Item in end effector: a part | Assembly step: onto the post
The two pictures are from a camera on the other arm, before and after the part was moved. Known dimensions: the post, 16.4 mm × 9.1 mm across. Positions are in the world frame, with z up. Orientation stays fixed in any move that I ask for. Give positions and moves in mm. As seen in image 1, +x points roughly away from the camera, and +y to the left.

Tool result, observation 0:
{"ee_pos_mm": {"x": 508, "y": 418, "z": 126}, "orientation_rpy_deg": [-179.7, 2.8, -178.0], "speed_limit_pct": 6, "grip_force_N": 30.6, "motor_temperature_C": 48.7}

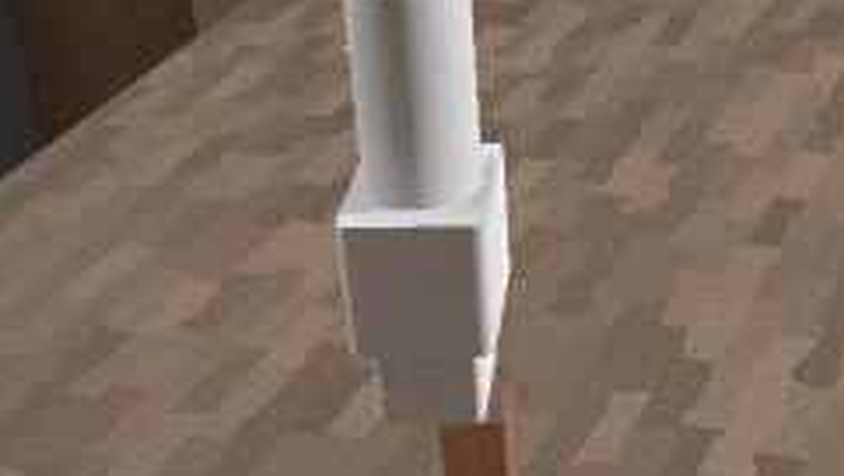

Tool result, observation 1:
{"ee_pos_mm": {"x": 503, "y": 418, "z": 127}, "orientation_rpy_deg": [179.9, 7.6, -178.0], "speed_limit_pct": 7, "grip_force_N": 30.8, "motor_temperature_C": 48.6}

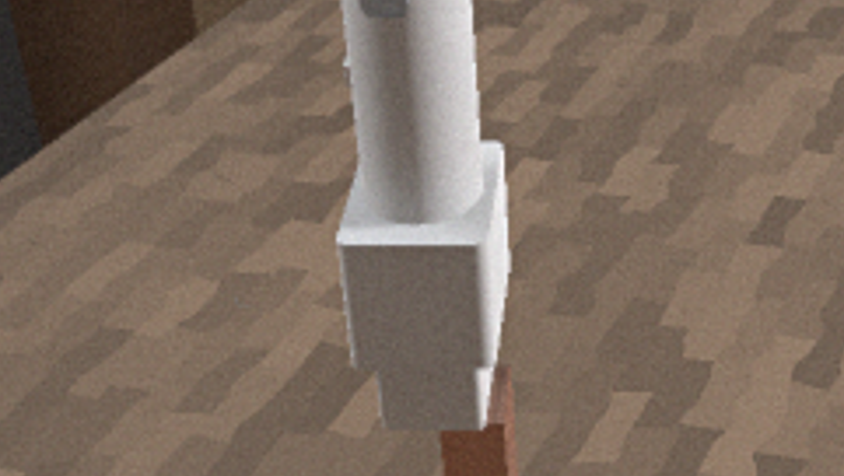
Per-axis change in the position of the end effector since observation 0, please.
{"x": -5, "y": 0, "z": 1}
